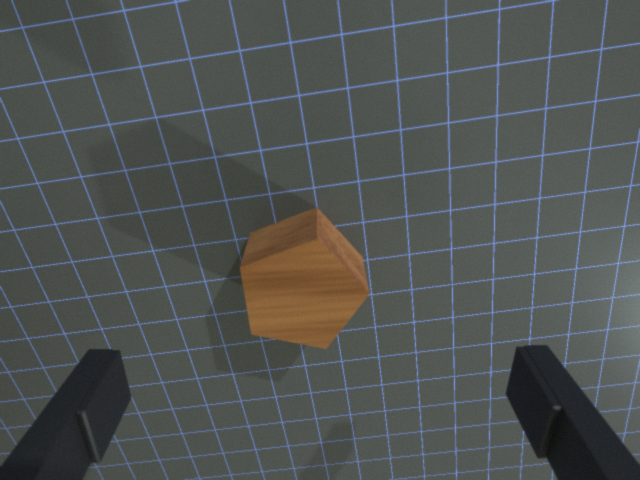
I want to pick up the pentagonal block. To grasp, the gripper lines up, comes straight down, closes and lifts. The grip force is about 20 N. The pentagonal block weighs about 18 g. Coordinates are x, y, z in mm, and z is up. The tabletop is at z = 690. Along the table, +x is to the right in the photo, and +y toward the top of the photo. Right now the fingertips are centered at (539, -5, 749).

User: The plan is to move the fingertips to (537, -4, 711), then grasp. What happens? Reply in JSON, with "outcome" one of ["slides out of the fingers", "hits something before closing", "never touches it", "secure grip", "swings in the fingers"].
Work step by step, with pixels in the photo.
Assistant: Open fingertips: (162, 291) and (463, 289)
Their height above the table: 21 mm
Way in: clear.
The fingers overlap it by 4 mm from their tips.
Width at the pads: 40 mm
Once gripped, the pads press on it head-on.
Weight: about 18 g
Center of mass: (301, 278), 1 mm horizontally from the middle of where it's gripped
The pads can hold that.
Answer: {"outcome": "secure grip"}

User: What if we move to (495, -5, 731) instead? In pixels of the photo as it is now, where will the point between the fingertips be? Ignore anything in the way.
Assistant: (170, 330)

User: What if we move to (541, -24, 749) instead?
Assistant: (326, 423)
